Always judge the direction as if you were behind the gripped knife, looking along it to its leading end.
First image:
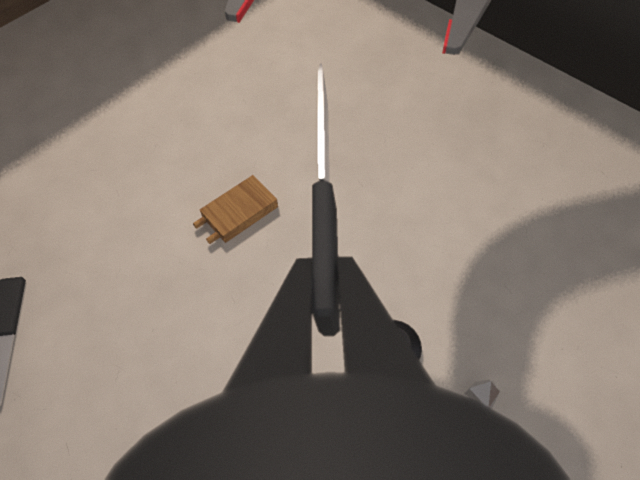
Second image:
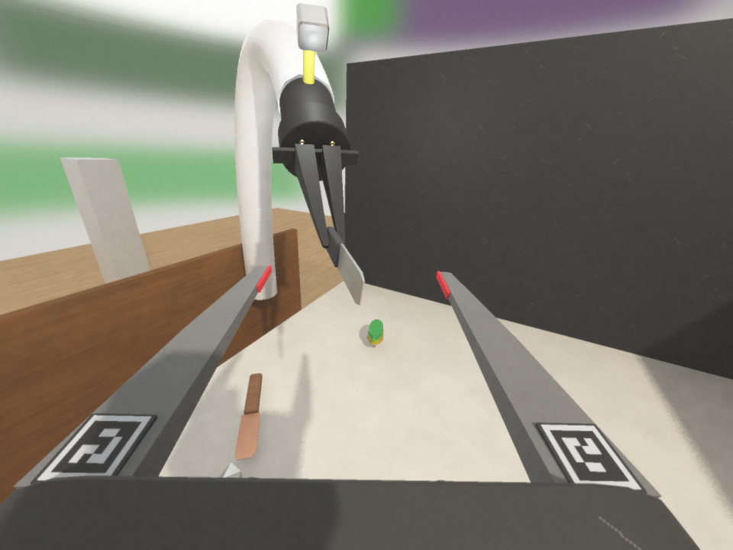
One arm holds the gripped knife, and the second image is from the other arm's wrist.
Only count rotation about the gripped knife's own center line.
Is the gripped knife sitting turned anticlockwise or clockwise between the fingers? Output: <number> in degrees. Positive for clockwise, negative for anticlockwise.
-6
